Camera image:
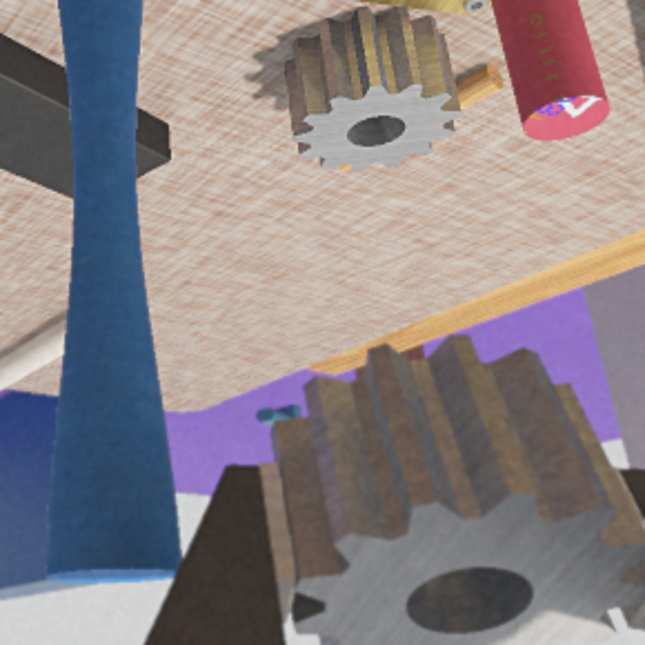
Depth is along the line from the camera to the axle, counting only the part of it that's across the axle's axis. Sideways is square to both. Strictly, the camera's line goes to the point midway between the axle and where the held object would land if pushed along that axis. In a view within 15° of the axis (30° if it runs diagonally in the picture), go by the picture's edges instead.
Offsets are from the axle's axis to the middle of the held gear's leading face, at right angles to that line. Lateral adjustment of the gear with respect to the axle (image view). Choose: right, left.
Right
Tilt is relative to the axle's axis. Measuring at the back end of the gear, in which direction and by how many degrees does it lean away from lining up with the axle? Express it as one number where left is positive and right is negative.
-9°
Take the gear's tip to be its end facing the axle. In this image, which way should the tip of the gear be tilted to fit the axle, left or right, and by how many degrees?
Right, 9 degrees
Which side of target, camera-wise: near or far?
Near.
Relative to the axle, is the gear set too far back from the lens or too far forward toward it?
Too far forward toward the lens, 13.6 mm.
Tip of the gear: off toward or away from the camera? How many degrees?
Away, 25°
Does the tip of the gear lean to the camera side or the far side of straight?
It leans to the far side, by 25°.
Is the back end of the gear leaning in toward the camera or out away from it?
toward
